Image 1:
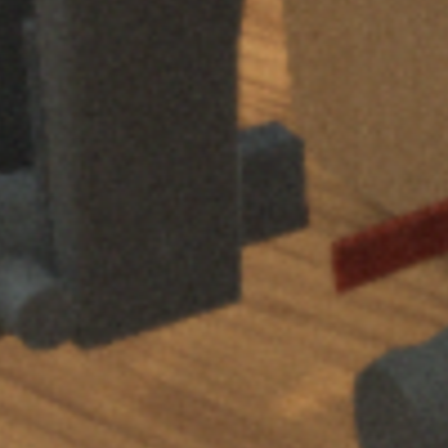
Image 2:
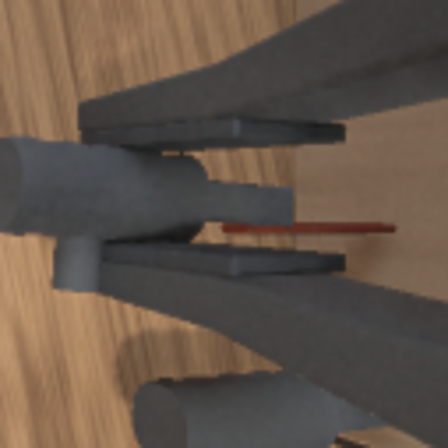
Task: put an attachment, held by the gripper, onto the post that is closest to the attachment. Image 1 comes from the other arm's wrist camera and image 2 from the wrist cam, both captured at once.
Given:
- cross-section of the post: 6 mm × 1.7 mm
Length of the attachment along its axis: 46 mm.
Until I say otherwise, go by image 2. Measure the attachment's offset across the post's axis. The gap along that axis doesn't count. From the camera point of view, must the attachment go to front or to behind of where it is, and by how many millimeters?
To behind, 9.9 mm
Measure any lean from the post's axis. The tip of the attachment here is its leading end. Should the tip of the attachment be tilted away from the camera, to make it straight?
No
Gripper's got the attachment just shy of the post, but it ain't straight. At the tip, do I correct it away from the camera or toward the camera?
Toward
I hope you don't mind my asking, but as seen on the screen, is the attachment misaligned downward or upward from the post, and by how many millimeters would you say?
Upward, 3.4 mm
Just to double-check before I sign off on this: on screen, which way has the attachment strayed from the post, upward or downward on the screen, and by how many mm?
Upward, 3.4 mm
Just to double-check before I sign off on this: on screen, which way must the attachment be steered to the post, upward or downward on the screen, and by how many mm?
Downward, 3.4 mm
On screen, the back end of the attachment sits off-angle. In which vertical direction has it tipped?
Up
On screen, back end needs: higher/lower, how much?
Lower, 3°
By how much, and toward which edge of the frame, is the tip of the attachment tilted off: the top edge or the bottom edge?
3° toward the bottom edge
